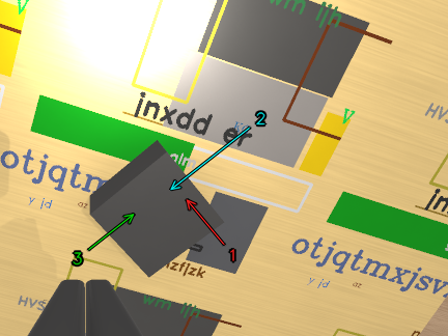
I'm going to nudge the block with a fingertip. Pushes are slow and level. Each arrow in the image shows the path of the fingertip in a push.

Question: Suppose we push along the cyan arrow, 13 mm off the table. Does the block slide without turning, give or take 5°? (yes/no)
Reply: yes
